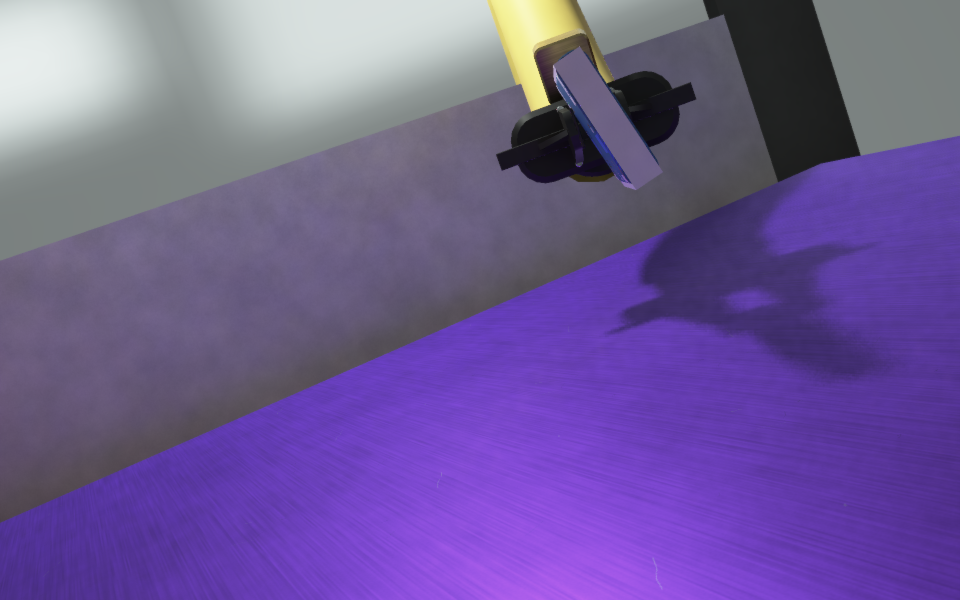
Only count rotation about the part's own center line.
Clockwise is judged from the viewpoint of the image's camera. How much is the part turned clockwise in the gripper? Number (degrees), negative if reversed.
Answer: -14.3
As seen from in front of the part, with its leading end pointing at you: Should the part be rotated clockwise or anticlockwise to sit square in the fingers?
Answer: Clockwise
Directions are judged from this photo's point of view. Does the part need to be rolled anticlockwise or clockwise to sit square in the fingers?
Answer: Clockwise
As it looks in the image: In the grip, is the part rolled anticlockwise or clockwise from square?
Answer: Anticlockwise
